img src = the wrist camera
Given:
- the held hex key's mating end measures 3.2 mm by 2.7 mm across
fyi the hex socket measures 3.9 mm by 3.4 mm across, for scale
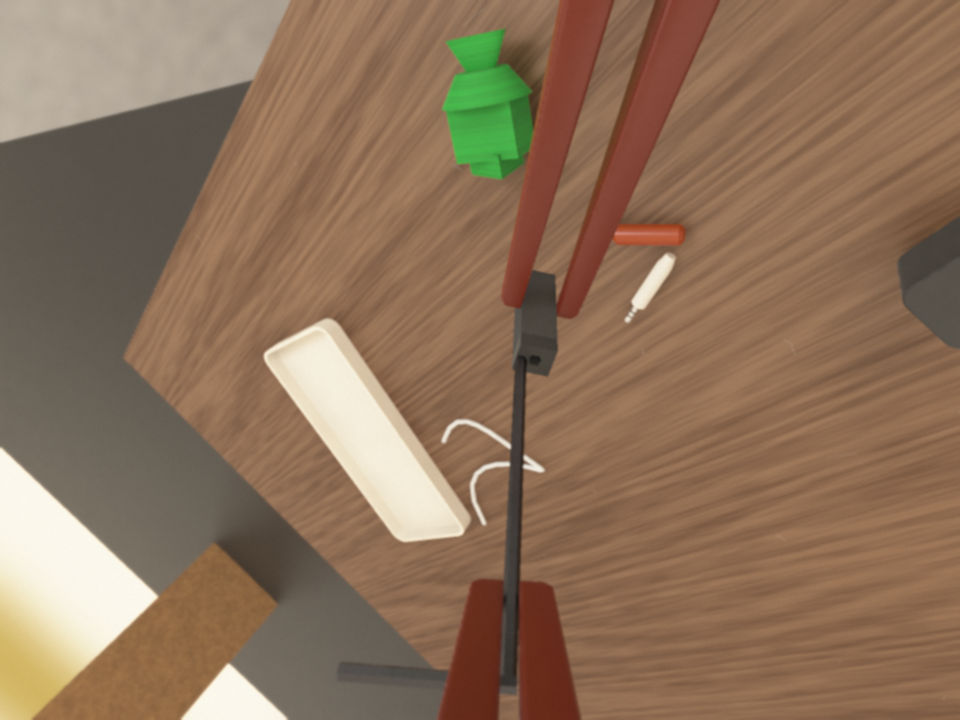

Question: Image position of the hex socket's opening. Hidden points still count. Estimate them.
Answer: [534, 360]
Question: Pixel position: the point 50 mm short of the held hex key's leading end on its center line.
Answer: [514, 520]
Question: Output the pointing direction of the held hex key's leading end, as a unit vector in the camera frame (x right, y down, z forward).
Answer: [0.08, -0.67, 0.74]
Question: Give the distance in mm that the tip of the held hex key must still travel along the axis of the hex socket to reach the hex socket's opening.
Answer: 0 mm
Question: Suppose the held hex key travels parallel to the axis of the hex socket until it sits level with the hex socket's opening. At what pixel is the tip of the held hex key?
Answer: [521, 358]
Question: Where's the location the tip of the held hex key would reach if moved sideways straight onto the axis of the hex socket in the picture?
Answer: [534, 361]
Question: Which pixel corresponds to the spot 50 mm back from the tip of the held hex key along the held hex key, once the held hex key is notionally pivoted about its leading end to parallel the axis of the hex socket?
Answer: [515, 520]
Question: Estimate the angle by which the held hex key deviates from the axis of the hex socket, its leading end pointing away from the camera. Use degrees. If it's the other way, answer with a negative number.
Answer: 0
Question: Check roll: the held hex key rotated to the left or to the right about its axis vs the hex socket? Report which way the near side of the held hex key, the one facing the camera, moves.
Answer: Left
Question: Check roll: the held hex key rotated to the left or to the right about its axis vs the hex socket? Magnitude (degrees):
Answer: Left, 12°
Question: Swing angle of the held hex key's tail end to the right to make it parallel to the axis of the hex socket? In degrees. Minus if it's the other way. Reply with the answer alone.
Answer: 0
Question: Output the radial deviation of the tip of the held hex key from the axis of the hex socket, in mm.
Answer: 4 mm
